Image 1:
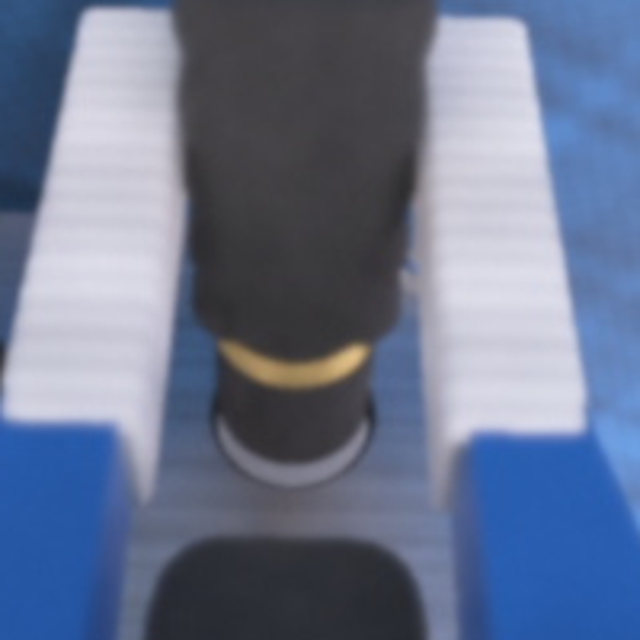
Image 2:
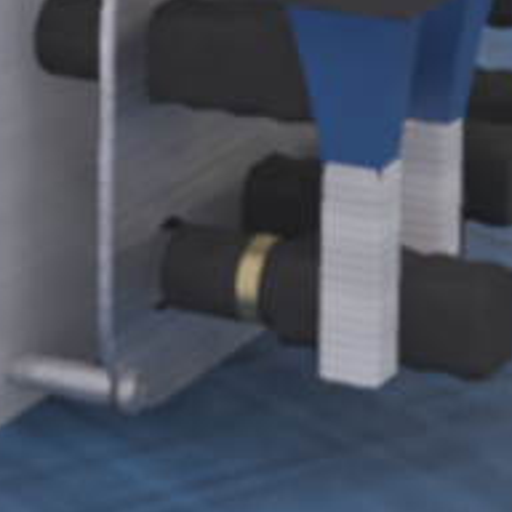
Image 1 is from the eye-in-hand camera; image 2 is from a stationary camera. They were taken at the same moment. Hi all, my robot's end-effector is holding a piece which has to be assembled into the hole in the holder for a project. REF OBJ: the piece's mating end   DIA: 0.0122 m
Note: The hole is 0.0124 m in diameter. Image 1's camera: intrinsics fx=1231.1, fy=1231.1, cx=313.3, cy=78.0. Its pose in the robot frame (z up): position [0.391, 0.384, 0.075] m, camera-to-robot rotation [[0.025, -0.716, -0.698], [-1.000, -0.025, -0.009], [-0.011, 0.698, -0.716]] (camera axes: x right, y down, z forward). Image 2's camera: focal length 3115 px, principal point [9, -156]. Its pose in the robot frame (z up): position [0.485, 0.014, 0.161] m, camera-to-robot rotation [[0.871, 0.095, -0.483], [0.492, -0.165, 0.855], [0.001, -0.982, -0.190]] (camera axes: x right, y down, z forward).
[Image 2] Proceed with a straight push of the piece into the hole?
Yes. It's lined up and straight, so guide it straight in.
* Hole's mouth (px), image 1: [292, 411]
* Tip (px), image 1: [293, 399]
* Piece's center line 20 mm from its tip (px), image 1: [297, 244]
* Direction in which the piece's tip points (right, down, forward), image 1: [-0.03, 0.72, 0.70]
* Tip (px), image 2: [178, 265]
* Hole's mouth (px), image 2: [167, 263]
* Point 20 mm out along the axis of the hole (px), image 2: [299, 287]
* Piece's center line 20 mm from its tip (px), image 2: [311, 289]
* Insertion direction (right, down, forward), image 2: [-0.87, -0.09, 0.48]
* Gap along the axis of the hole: 1.8 mm
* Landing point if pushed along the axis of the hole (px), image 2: [167, 263]
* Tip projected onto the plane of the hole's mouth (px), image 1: [292, 411]
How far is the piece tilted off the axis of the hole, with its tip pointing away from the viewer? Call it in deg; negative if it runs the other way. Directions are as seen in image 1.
0
